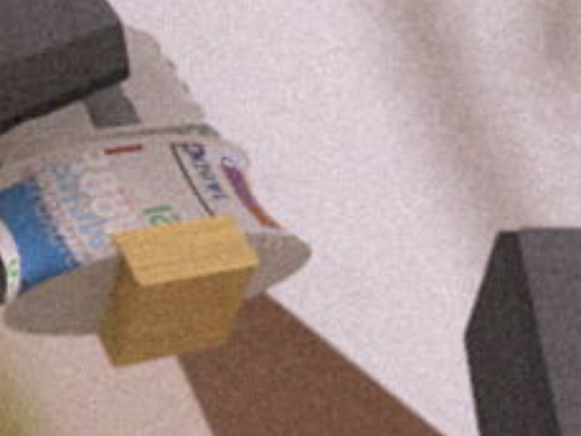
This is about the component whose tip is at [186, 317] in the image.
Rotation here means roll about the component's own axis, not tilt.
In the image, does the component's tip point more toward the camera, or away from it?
toward
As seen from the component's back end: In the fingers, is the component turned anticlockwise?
yes
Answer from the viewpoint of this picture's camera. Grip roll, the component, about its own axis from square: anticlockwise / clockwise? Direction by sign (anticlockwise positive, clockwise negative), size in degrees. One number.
-20
